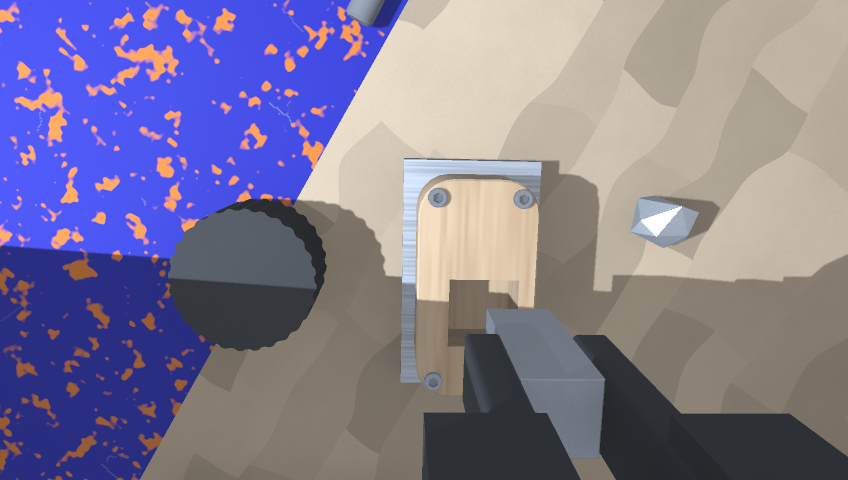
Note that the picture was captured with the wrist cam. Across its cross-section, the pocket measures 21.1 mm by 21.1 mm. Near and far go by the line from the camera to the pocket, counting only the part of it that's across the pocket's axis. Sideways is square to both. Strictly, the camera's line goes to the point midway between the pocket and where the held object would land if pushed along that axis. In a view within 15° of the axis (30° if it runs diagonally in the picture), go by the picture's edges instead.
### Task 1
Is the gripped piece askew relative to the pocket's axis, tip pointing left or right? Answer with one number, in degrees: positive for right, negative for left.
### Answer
0
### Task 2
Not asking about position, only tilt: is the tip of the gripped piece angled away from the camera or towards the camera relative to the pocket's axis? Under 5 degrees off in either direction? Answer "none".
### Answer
none
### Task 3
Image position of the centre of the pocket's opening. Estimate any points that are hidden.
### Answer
(483, 313)
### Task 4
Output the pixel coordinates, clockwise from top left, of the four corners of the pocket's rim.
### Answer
(449, 279), (519, 280), (515, 347), (447, 346)
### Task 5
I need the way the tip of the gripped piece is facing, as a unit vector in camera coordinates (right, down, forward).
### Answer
[-0.04, -0.18, 0.98]
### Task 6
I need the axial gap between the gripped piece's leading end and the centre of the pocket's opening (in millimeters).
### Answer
26.0 mm
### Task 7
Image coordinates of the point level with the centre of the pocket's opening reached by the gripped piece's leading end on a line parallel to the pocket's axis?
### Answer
(500, 309)
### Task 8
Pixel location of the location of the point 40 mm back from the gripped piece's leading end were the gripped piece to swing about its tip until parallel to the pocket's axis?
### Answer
(553, 406)
